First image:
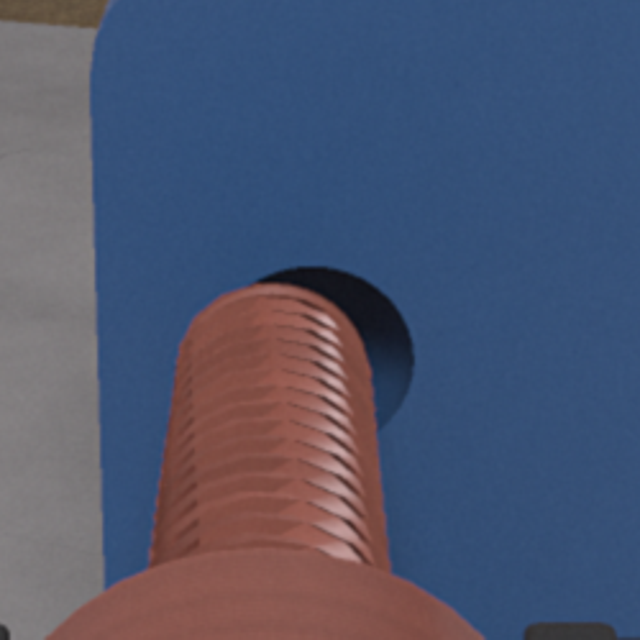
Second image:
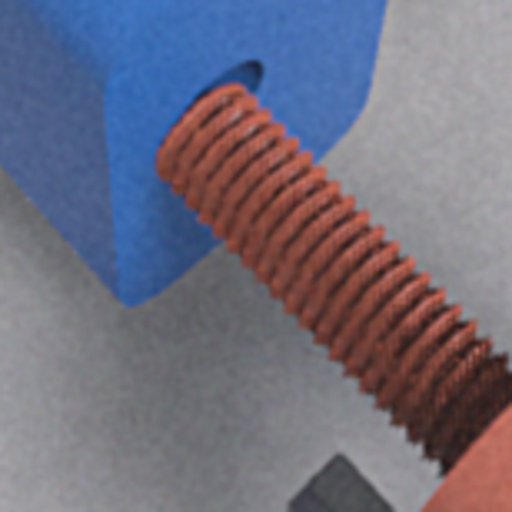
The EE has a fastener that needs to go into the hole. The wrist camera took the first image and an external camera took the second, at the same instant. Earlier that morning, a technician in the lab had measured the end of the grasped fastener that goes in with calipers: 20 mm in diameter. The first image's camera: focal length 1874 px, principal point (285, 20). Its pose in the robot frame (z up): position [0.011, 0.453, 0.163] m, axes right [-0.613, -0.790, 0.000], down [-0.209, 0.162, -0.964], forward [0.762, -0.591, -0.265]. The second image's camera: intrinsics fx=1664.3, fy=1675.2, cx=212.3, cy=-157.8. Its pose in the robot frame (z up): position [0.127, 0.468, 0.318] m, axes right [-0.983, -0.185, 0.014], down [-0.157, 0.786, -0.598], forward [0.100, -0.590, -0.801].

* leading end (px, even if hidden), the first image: (272, 370)
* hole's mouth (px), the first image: (311, 361)
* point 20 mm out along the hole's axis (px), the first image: (314, 458)
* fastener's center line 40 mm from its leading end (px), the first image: (268, 590)
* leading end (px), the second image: (197, 127)
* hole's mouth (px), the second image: (216, 109)
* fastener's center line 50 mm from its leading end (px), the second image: (423, 362)
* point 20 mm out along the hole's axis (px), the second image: (302, 197)
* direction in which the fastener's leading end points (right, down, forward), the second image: [-0.66, -0.61, 0.44]
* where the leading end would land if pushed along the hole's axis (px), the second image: (197, 126)
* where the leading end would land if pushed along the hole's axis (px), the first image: (272, 369)

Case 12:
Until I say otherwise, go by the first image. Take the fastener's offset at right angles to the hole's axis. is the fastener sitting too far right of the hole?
no

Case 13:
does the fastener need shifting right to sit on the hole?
yes
